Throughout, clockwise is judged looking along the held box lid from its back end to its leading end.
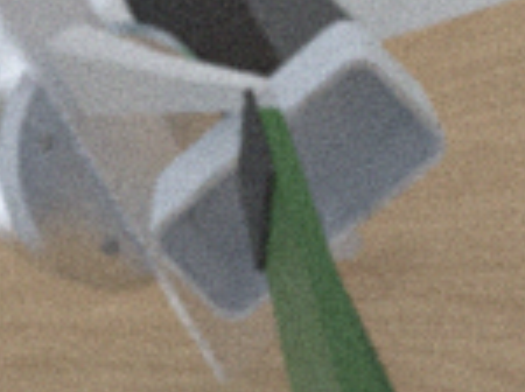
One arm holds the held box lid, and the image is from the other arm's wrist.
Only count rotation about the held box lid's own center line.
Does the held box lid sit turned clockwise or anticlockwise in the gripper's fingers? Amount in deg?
13 degrees clockwise
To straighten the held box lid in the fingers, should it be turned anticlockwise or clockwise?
anticlockwise
